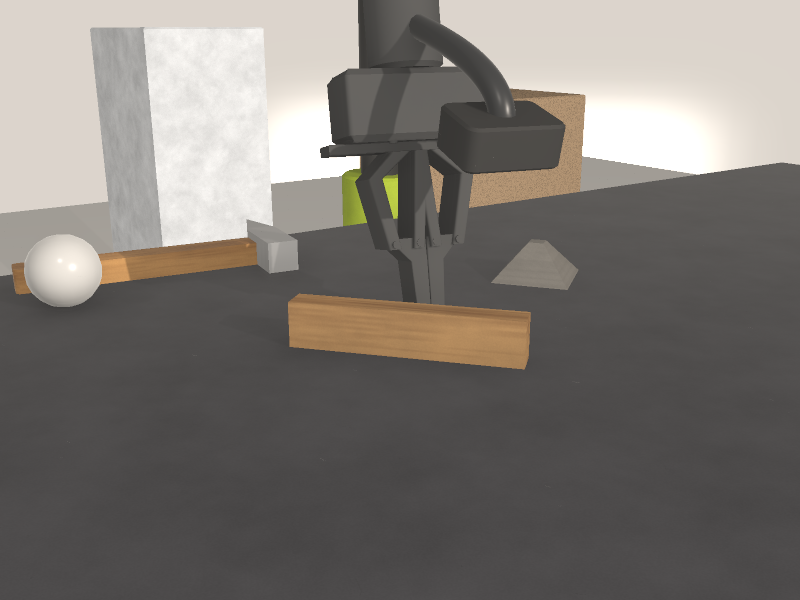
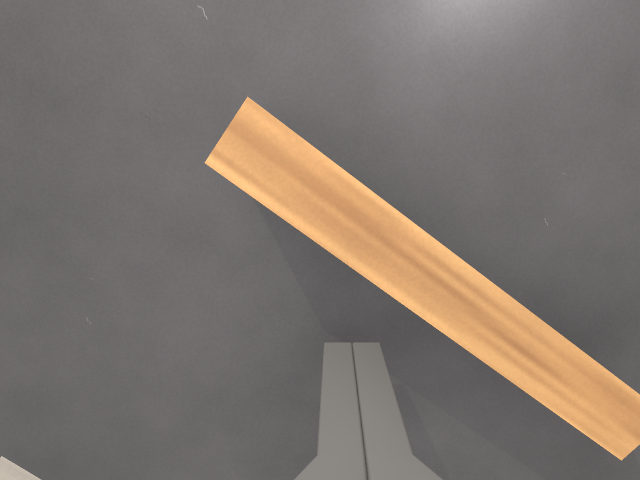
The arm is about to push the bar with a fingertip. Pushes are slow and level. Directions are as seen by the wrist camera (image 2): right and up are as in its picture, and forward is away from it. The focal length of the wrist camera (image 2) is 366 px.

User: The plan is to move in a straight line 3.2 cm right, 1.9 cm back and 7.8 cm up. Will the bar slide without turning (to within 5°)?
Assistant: No
